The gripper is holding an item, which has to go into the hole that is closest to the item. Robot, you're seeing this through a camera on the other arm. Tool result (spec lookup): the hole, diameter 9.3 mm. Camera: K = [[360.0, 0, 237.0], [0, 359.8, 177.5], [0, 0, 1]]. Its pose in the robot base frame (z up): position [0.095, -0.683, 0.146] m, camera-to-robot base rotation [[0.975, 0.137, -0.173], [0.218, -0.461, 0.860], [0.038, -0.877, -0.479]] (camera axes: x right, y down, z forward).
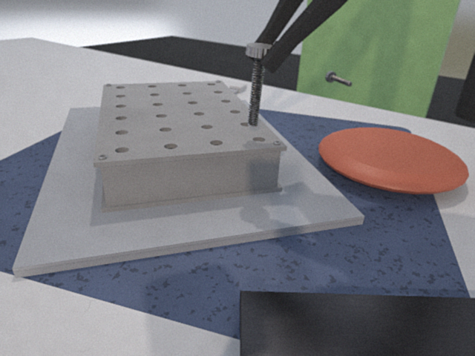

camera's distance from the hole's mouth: 26.9 cm
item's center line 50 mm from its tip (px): (260, 53)

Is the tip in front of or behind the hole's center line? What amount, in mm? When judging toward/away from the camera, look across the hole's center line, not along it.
in front, 2.3 mm
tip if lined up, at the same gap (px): (260, 124)
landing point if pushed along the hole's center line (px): (251, 140)
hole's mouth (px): (258, 139)

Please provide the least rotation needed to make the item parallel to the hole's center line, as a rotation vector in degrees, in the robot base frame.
[-1, -3, 0]
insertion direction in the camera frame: [-0.04, 0.88, 0.48]

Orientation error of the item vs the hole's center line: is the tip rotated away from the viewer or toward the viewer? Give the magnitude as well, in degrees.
away, 1°
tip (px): (252, 125)
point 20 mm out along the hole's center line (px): (260, 113)

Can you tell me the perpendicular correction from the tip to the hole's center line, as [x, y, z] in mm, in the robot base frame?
[5.1, 3.1, 0.0]
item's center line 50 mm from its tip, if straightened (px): (256, 52)

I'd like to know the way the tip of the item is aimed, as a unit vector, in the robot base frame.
[-0.06, 0.02, -1.00]
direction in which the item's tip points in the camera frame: [-0.09, 0.86, 0.50]

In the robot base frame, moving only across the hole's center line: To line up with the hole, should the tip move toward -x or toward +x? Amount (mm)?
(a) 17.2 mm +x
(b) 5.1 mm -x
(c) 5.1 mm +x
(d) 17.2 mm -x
c
